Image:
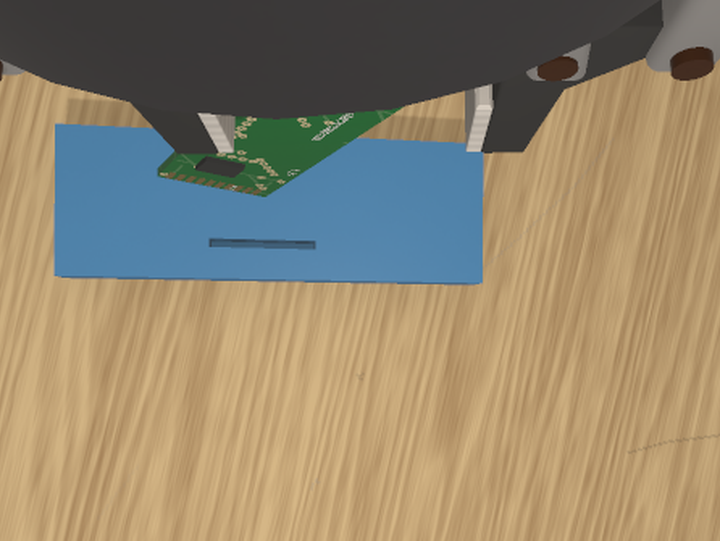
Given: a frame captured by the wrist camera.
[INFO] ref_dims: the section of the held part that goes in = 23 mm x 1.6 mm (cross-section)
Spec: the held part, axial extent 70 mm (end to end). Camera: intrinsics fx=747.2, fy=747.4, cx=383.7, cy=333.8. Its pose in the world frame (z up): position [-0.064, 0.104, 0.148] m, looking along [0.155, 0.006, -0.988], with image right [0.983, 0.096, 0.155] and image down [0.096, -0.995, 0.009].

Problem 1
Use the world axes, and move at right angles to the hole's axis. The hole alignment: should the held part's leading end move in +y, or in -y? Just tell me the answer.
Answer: -y
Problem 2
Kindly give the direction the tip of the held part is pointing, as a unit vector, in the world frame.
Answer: [-0.41, -0.17, -0.90]
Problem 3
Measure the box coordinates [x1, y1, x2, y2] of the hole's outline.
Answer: [209, 238, 315, 249]
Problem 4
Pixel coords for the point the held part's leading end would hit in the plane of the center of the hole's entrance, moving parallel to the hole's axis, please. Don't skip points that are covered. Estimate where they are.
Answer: (217, 194)
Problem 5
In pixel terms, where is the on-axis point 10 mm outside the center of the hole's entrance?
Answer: (262, 238)
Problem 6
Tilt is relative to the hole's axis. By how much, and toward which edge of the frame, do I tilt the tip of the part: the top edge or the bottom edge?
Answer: 8° toward the top edge
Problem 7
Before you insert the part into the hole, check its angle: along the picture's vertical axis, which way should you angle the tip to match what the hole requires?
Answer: Up
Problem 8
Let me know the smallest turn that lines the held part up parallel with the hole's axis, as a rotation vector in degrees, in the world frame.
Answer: [10, -24, 0]
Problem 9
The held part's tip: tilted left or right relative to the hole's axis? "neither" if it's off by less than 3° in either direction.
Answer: Left
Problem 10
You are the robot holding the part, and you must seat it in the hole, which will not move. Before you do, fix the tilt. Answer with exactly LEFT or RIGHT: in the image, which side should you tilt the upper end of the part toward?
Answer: LEFT
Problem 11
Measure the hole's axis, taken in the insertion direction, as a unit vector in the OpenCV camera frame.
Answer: [-0.15, -0.01, 0.99]
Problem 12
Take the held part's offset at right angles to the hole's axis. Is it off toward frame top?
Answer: Yes
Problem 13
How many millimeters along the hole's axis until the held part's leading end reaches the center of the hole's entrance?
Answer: Unclear from nearly end-on: about 10 to 28 mm. A look from the side would help.
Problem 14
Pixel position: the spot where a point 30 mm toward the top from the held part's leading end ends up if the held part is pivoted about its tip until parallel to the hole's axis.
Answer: (200, 149)
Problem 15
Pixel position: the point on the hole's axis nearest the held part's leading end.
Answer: (262, 237)
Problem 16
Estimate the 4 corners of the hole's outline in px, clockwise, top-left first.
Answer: (209, 238), (315, 240), (315, 249), (209, 246)
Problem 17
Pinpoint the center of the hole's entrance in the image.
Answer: (262, 243)
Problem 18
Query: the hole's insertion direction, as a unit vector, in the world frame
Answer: [0.00, 0.00, -1.00]
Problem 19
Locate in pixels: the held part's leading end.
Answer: (213, 183)
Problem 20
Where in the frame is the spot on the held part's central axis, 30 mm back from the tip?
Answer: (277, 132)
